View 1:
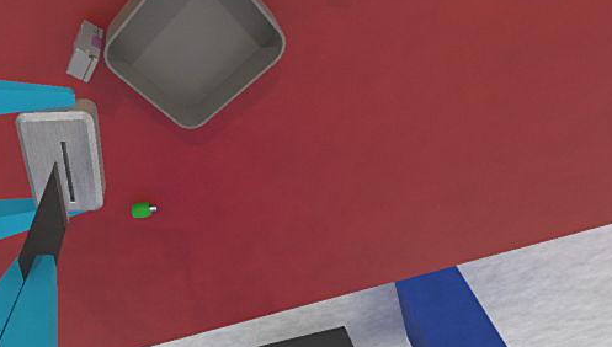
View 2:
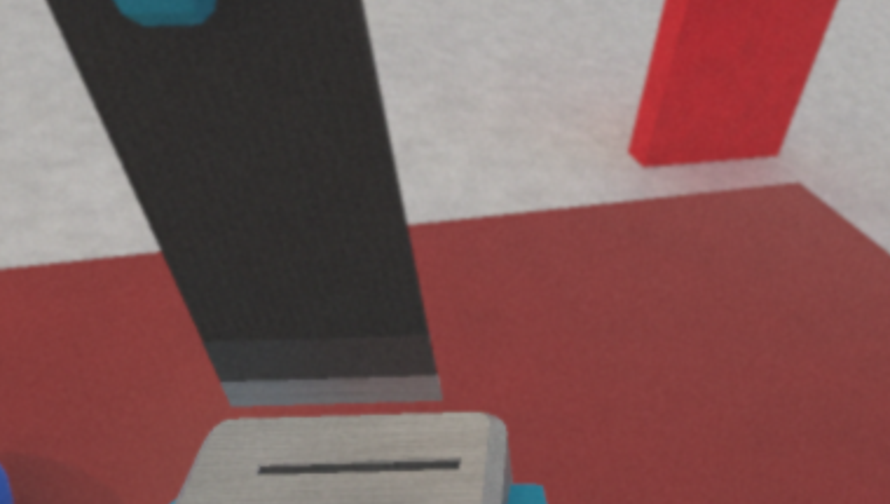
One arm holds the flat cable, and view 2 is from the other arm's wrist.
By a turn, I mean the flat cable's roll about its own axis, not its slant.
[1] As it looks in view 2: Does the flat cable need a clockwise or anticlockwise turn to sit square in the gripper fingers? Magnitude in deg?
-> 0°
